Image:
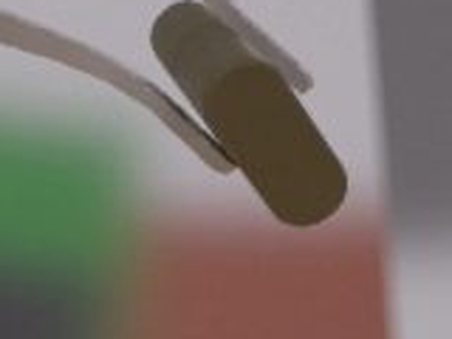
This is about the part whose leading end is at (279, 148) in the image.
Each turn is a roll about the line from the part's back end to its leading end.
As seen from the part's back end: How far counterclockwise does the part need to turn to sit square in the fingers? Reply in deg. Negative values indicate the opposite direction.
-17

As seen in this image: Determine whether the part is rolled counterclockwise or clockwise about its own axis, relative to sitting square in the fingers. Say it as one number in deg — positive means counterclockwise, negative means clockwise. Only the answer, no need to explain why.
-17

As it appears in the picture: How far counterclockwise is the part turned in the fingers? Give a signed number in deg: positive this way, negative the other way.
-17
